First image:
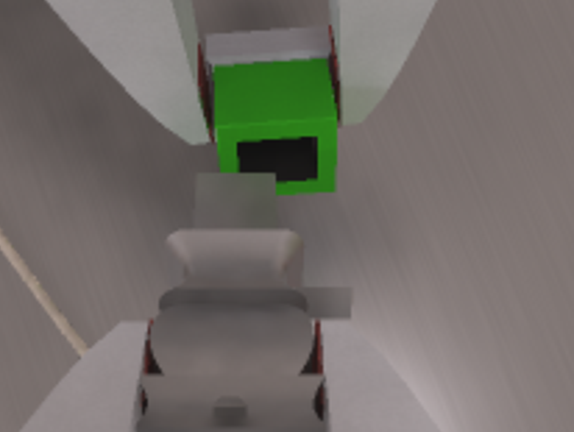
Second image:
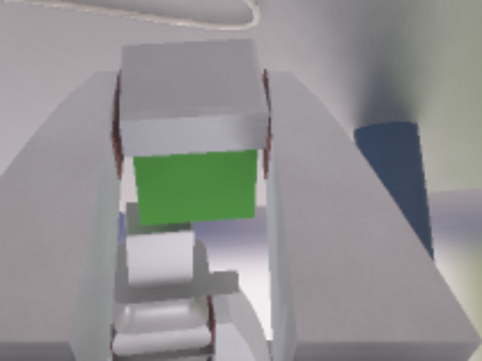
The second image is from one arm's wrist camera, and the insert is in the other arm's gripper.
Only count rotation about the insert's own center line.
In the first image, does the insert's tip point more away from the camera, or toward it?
away

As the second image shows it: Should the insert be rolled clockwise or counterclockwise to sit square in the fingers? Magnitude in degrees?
0°

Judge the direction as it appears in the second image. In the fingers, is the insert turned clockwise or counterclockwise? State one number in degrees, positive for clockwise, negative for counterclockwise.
0
